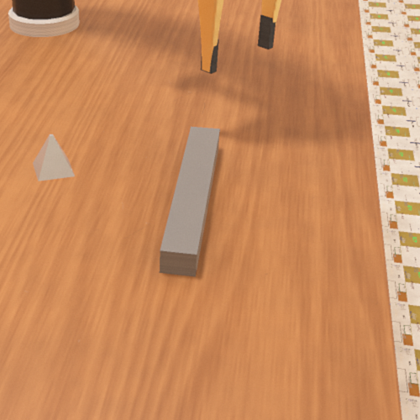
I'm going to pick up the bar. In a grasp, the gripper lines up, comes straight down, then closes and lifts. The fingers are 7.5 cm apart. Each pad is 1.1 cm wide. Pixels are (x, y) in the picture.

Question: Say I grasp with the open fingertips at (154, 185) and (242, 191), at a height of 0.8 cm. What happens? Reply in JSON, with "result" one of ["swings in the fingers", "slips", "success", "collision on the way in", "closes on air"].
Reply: {"result": "success"}
